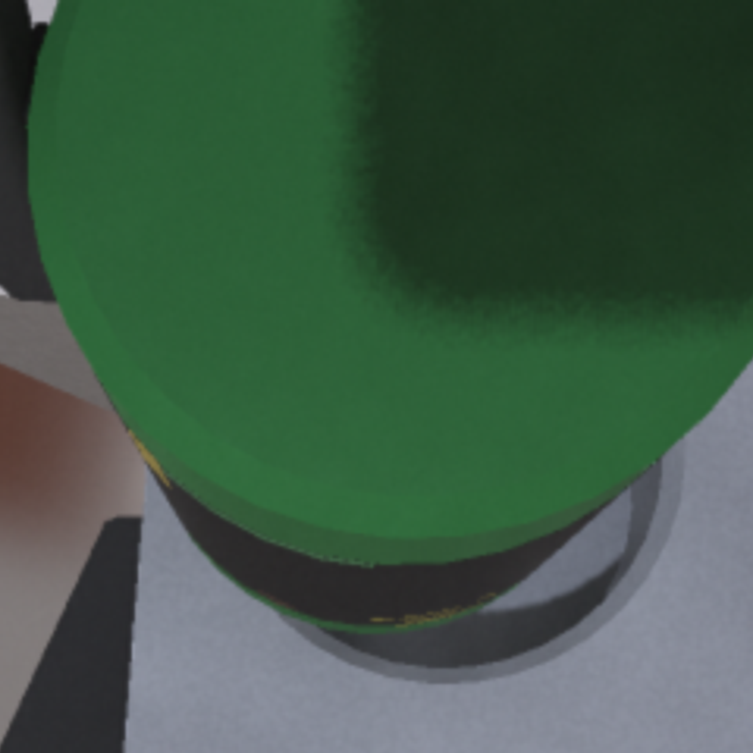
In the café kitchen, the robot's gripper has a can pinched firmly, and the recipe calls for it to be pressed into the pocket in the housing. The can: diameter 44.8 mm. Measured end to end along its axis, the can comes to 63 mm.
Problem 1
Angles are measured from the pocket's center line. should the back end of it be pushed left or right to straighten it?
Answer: left
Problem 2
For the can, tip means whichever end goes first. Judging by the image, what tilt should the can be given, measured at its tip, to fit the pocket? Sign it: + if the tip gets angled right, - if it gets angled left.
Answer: 2°
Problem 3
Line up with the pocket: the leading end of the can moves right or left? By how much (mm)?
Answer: 7.7 mm right
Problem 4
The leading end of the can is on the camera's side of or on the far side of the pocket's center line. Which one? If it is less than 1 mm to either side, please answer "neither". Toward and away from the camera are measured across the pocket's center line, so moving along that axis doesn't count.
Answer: Camera's side
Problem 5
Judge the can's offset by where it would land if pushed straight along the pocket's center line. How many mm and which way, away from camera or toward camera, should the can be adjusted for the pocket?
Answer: 1.4 mm away from the camera.
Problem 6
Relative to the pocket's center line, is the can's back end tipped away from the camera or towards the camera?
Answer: Towards
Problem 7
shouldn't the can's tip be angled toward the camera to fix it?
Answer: yes
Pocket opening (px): (445, 450)
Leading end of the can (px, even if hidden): (376, 409)
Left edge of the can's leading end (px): (173, 385)
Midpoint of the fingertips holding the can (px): (396, 284)
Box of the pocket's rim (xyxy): [230, 242, 665, 664]
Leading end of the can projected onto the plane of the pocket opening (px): (374, 455)
